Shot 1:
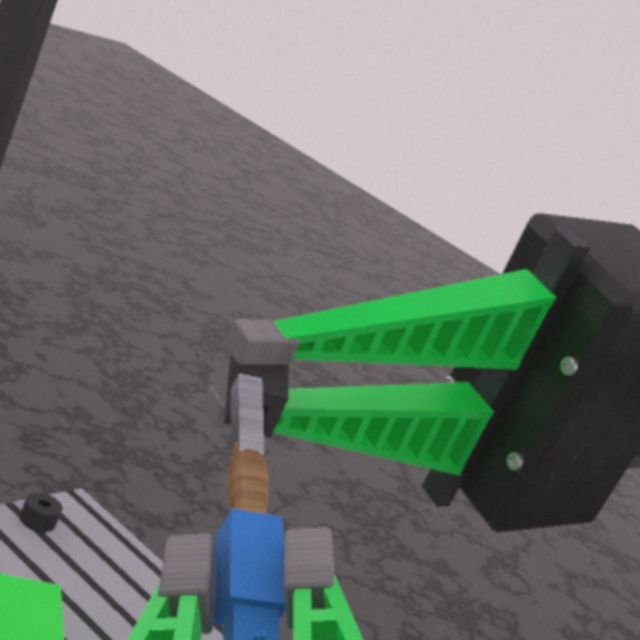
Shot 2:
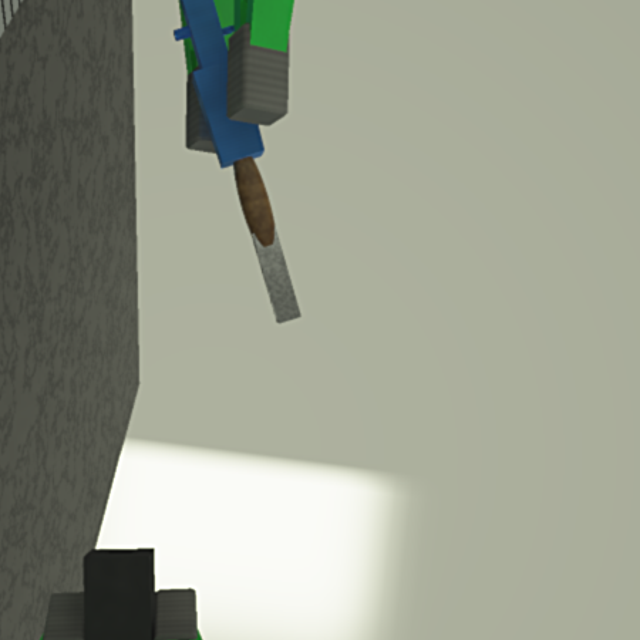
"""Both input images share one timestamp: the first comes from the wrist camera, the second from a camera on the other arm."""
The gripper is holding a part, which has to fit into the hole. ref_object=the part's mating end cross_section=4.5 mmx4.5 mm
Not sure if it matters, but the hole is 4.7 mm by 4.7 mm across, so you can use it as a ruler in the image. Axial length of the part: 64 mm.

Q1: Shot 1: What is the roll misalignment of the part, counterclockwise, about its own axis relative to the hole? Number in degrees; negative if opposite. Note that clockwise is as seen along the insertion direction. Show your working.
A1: Across its leading end, its midline runs from (234,381) to (257,385)
Matched to the hole, that would run from (234,380) to (257,385)
So it's rolled about 1° counterclockwise
Final answer: 1
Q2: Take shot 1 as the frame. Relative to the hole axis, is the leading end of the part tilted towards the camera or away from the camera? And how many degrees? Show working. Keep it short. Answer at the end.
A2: If it were straight, the part would be seen about 32° from end-on
It's seen about 50° from end-on
Its back end leans 50 - 32 = 18° away from the camera, so its leading end points towards the camera
Final answer: Towards, 18°
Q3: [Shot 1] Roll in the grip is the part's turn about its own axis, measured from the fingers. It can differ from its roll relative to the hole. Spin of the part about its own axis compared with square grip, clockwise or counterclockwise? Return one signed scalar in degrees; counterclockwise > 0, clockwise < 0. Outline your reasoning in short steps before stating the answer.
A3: Across its leading end, its midline runs from (234,381) to (257,385)
Square in the fingers, that would run from (234,384) to (258,382)
So it's rolled about 24° clockwise
Final answer: -24
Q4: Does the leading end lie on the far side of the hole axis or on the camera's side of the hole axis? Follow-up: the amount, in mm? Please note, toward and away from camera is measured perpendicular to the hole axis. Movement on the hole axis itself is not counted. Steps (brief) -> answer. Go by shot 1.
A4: Shot 1: leading end at (246,383), hole at (256,411)
Shot 2: leading end at (289,320), hole at (119,552)
Let g be the gap along the axis, d the offset away from shot 1's camera, and s the offset to the right in shot 1
s ≈ -2.3 mm
In shot 1 it looks -5.1 mm out along the axis: 0.55 g + 0.83 d + 0.01 s = -5.1
In shot 2 it looks 43.0 mm out along the axis: 0.99 g - 0.02 d - 0.12 s = 43.0
Solving: g = 42.5 mm, d = -34.3 mm
Final answer: Camera's side, 34.3 mm
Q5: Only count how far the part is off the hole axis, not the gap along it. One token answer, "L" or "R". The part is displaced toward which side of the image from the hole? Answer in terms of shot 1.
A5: L
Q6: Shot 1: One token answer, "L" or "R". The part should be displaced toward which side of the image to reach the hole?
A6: R
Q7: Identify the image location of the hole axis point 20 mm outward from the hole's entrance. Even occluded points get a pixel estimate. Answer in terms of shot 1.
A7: (253,462)
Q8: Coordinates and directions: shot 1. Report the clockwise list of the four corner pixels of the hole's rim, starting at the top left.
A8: (249,400), (269,406), (262,422), (242,416)
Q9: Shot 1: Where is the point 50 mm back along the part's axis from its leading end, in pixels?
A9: (251,630)
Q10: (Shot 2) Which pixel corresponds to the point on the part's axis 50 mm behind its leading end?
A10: (212,55)
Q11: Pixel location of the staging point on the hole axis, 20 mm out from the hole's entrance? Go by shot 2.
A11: (117,440)
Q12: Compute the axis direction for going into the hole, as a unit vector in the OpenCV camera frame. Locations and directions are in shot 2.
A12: [0.02, 1.00, 0.03]
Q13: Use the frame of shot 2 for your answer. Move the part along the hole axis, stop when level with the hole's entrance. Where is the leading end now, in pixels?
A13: (293,540)
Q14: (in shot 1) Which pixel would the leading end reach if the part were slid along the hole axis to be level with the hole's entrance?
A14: (252,279)
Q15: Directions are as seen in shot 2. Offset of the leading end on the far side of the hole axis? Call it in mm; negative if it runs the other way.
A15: 11.8
